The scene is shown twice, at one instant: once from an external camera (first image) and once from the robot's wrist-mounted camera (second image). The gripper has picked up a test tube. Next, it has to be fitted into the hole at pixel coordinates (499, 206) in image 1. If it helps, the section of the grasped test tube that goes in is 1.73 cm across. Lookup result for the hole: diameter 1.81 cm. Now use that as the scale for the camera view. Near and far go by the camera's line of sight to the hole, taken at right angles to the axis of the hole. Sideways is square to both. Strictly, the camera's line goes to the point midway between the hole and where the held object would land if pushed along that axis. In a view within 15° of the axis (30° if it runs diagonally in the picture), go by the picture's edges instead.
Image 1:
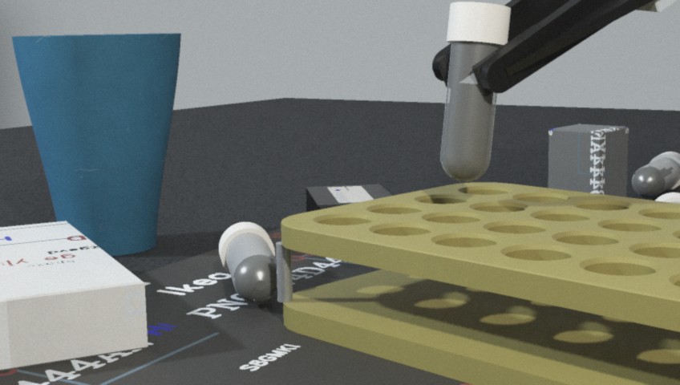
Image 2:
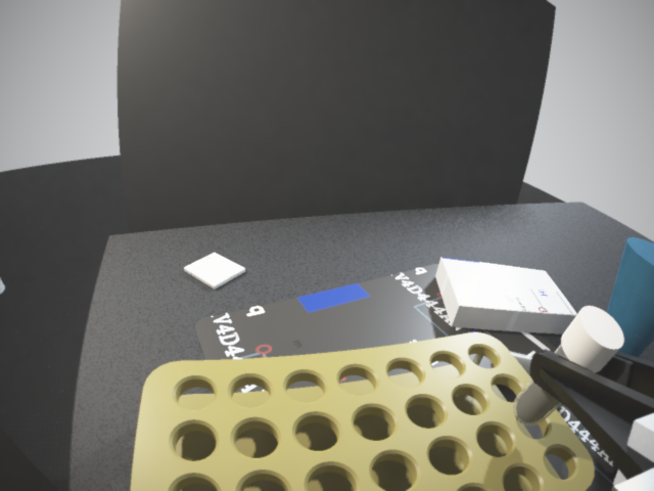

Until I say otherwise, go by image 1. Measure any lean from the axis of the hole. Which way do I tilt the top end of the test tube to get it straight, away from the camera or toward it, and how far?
Toward the camera, 6 degrees

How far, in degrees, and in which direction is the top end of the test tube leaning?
6° to the right

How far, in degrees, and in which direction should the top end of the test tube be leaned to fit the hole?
6° to the left

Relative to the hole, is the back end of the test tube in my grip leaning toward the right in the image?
Yes

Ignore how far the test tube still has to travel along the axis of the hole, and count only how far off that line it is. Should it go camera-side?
Yes.

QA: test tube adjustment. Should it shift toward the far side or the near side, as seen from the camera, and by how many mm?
Near side, 6.0 mm

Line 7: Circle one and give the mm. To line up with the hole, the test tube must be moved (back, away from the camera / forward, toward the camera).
Forward, toward the camera, 6.0 mm

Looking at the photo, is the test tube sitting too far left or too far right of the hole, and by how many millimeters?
Too far left, 12.5 mm

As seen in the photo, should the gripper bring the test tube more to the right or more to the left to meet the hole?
It should bring it more to the right.
